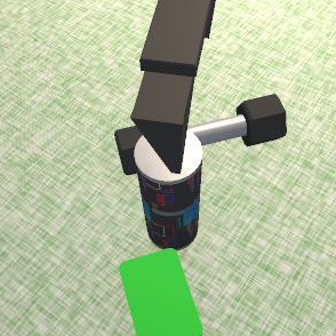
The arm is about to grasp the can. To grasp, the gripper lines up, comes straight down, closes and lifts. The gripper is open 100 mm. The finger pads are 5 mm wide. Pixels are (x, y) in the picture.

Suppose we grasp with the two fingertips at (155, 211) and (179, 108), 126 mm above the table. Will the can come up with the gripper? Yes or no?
Yes
